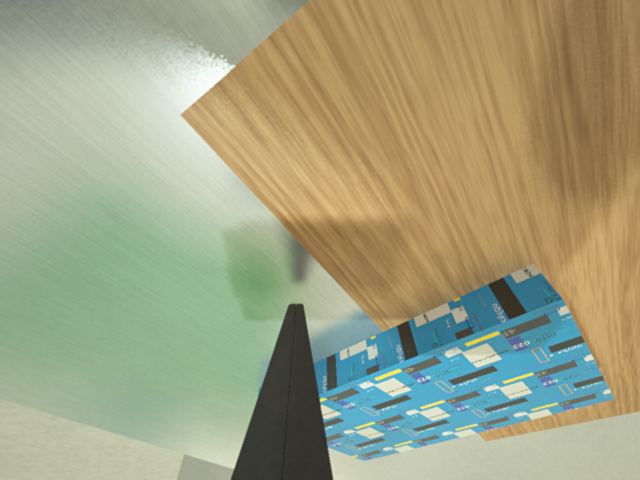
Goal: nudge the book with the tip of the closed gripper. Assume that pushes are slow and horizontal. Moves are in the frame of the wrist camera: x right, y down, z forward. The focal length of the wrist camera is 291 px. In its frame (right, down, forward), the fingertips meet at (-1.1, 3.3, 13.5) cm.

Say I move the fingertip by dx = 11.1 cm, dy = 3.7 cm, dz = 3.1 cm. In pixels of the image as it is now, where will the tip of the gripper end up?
(495, 361)

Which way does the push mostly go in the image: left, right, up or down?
right

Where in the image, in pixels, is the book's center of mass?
(422, 393)

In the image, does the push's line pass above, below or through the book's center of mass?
Above it

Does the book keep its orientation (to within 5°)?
No
